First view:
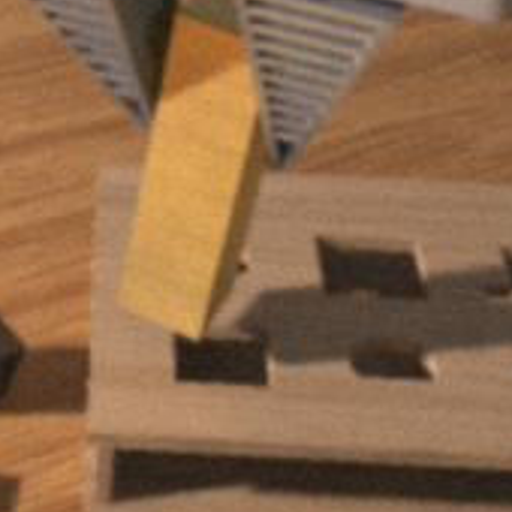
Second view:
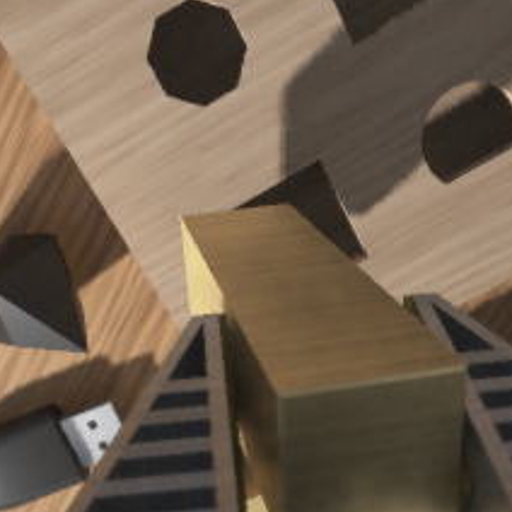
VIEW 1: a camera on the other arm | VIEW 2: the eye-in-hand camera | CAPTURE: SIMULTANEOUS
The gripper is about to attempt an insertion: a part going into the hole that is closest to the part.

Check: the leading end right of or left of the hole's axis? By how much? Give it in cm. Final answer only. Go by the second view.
Left, 1.05 cm
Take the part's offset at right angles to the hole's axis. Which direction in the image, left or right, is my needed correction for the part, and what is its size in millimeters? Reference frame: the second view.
Right, 10.5 mm
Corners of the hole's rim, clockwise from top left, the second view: (220, 216), (319, 159), (369, 256), (273, 309)
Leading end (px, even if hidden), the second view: (238, 262)
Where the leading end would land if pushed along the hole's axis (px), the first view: (170, 340)
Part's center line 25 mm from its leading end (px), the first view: (198, 201)
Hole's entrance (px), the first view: (222, 354)
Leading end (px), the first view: (174, 299)
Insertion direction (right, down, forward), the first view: [-0.03, 0.83, 0.56]
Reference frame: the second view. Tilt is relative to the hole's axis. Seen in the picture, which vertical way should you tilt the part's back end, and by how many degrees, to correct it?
Up, 2°
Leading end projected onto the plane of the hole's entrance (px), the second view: (235, 248)
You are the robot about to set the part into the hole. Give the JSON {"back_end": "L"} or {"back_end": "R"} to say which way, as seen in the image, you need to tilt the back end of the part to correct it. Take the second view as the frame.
{"back_end": "L"}
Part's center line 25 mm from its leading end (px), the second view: (272, 312)
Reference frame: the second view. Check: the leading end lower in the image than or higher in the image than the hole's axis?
Lower
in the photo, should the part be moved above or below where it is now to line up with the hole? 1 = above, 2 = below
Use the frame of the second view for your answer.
1
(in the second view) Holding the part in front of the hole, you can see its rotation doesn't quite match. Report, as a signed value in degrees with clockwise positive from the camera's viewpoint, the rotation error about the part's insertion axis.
+25 degrees
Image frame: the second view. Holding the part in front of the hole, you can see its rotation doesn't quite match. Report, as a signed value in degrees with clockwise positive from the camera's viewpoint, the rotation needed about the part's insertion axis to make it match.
-25 degrees
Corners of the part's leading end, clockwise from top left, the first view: (154, 261), (229, 293), (196, 340), (119, 306)
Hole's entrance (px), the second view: (295, 236)
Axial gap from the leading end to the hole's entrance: 1.02 cm
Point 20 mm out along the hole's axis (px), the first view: (231, 272)
